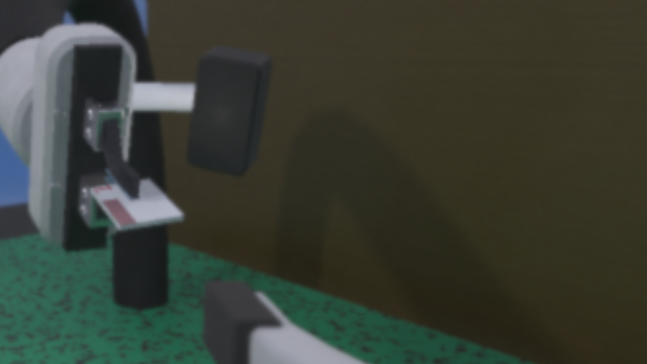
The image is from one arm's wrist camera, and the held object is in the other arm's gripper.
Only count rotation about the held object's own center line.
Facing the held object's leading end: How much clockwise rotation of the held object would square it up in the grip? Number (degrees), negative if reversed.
4
